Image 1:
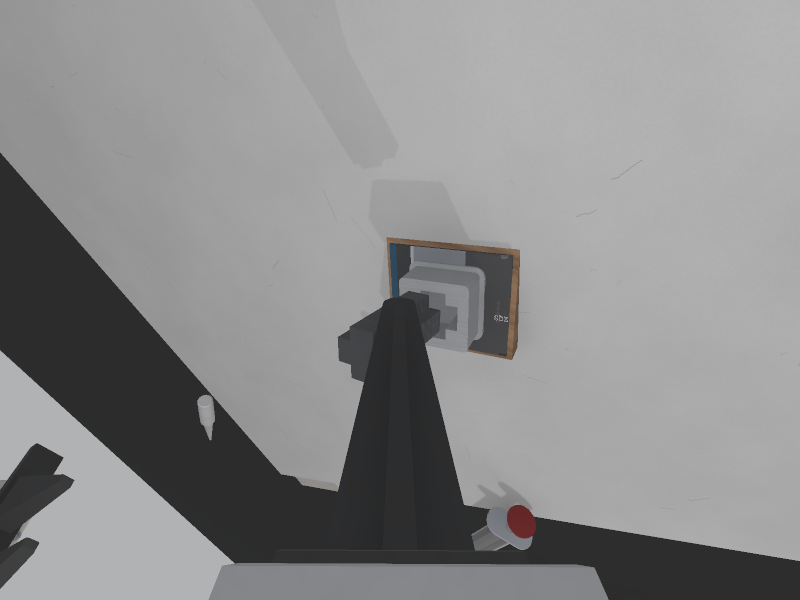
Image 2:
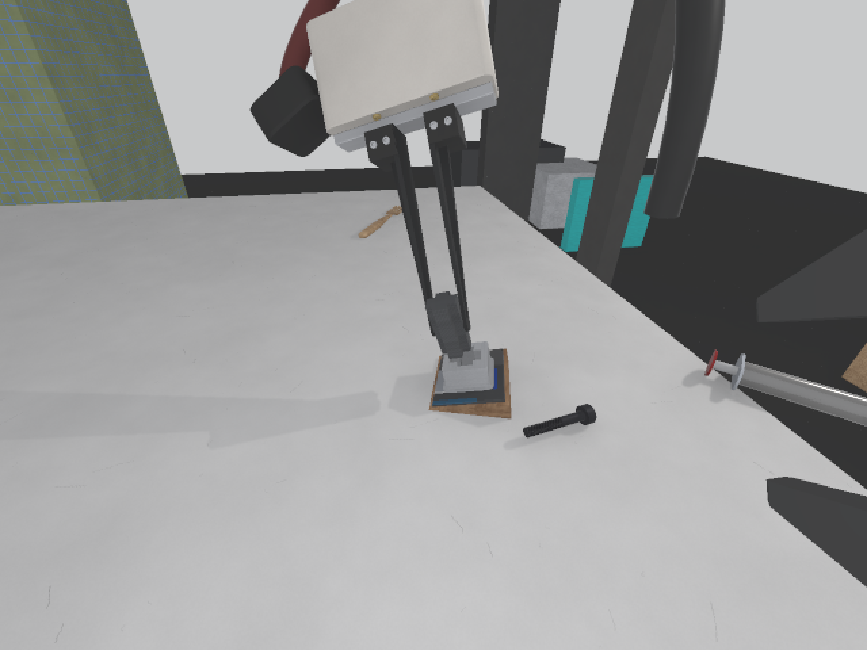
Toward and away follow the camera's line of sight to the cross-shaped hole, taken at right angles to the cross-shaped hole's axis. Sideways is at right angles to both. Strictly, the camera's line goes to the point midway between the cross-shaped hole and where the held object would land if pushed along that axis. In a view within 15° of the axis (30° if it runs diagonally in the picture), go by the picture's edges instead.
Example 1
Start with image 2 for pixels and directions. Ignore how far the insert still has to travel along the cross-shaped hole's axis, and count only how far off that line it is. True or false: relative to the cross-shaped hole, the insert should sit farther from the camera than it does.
True
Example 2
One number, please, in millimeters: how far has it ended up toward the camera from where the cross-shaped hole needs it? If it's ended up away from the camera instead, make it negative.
+1.9 mm
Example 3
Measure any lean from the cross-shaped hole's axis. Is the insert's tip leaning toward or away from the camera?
It's leaning away from the camera.
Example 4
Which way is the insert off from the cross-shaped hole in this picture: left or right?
left
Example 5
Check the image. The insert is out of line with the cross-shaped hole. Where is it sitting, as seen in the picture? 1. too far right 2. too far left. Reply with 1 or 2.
2
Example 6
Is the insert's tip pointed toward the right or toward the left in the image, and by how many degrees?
Toward the right, 5°
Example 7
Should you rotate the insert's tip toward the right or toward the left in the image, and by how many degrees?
Toward the left, 5°
